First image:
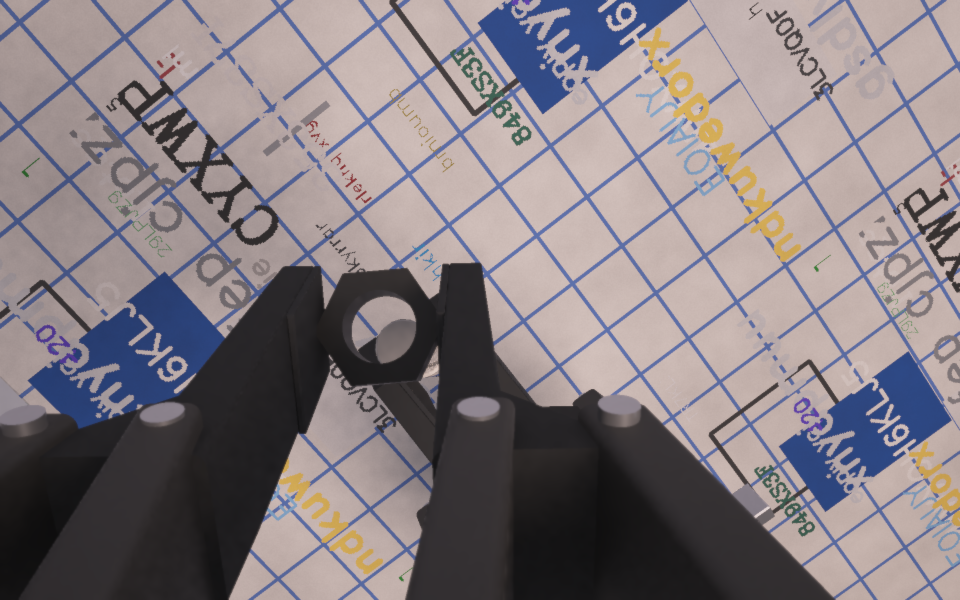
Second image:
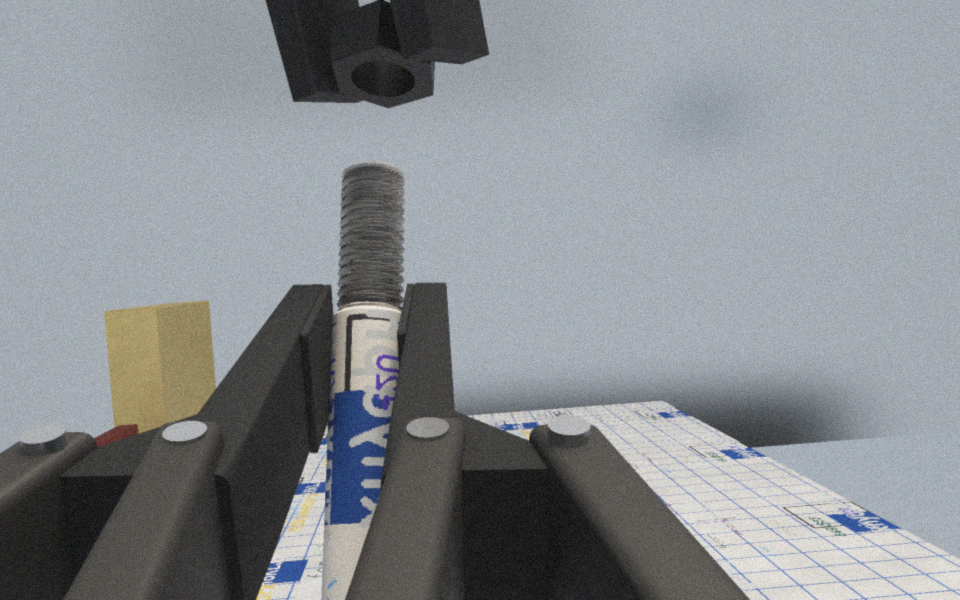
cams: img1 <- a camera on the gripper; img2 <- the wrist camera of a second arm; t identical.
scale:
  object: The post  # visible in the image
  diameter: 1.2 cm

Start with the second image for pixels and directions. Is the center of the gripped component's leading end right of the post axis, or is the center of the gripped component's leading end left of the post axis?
right
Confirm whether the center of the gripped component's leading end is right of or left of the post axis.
right
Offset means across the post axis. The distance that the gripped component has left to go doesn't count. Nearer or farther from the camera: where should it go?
nearer
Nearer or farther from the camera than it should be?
farther
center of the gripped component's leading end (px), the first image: [386, 330]
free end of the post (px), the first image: [403, 347]
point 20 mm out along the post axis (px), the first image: [388, 344]
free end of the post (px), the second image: [373, 174]
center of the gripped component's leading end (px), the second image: [383, 79]
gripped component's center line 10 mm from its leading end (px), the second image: [386, 36]
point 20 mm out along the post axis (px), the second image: [375, 81]
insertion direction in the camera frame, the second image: [0.02, 0.95, -0.30]
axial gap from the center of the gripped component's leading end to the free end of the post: 21.6 mm
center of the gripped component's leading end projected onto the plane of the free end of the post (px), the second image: [381, 179]
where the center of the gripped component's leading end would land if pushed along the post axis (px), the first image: [402, 335]
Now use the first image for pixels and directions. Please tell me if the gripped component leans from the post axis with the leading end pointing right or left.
left
